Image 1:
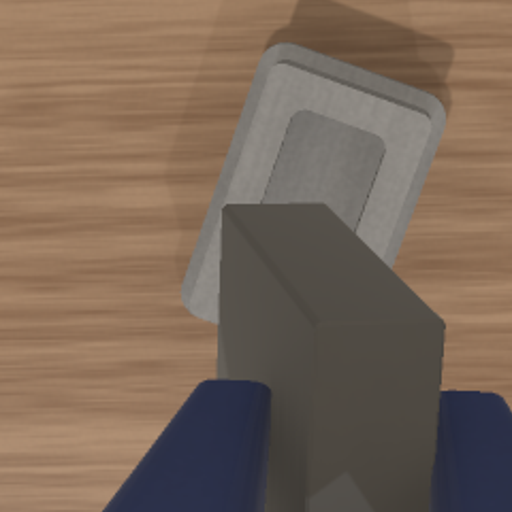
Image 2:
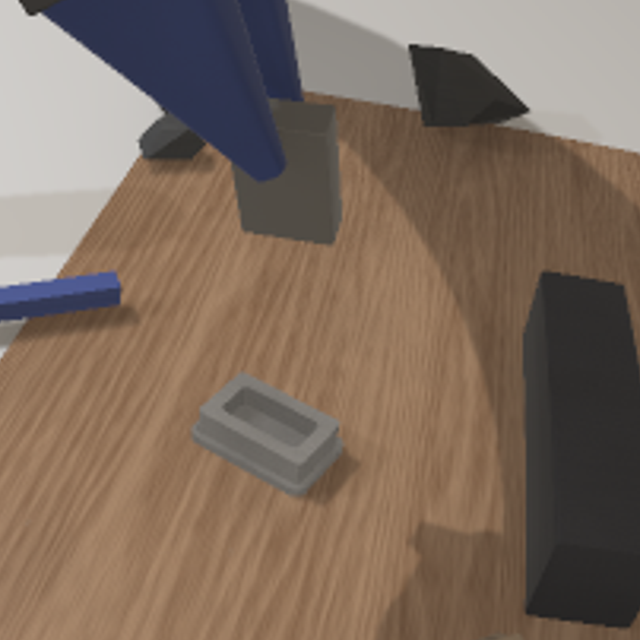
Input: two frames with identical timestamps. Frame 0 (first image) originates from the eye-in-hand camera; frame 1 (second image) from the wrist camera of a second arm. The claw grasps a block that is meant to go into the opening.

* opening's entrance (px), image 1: (308, 216)
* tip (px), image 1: (270, 322)
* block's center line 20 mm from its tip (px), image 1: (323, 397)
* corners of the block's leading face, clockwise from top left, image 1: (221, 203), (328, 202), (315, 434), (213, 439)
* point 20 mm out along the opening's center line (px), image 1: (300, 243)
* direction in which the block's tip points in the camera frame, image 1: [-0.25, -0.33, 0.91]
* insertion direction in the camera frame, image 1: [0.04, -0.24, 0.97]
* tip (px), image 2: (292, 224)
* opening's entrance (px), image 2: (270, 416)
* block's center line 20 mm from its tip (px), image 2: (285, 164)
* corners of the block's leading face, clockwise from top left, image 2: (253, 203), (343, 216), (333, 246), (241, 232)
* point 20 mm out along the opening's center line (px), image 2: (276, 361)
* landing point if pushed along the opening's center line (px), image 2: (269, 415)
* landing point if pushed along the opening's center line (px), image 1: (304, 218)
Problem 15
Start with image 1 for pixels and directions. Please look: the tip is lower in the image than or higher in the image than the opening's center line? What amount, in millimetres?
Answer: 0.2 mm lower
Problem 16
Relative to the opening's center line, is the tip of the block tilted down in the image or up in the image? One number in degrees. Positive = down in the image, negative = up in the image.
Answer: -6
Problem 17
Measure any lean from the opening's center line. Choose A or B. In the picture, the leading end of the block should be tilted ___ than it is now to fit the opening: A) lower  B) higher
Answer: A
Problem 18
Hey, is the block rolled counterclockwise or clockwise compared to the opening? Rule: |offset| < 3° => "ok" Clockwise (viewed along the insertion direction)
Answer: counterclockwise
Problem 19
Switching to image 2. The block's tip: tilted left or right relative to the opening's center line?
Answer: right
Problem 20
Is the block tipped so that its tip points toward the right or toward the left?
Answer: Its tip points toward the right.
